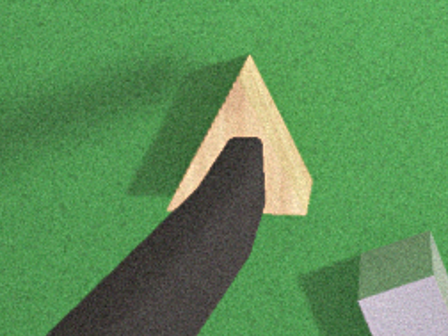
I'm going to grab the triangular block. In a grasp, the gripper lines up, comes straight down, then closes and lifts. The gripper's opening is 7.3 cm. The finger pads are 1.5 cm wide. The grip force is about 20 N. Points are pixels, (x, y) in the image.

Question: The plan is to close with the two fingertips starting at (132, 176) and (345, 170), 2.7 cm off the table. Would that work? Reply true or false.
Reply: false
